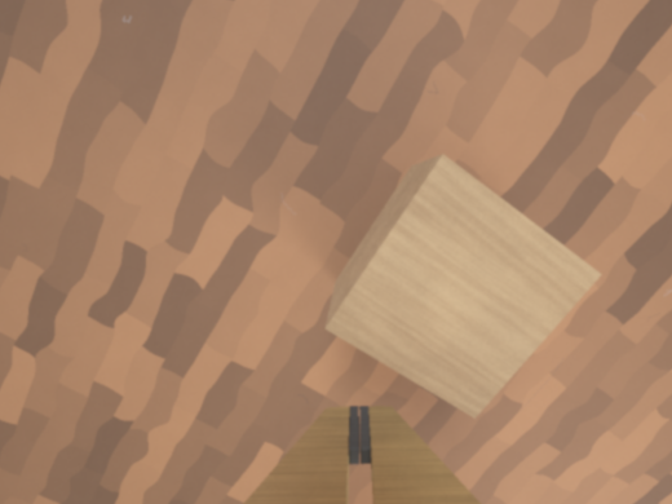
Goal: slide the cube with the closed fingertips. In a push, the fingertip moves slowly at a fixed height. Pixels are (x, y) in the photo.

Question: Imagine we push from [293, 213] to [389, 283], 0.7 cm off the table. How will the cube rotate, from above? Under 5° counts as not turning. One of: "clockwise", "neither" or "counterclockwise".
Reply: counterclockwise
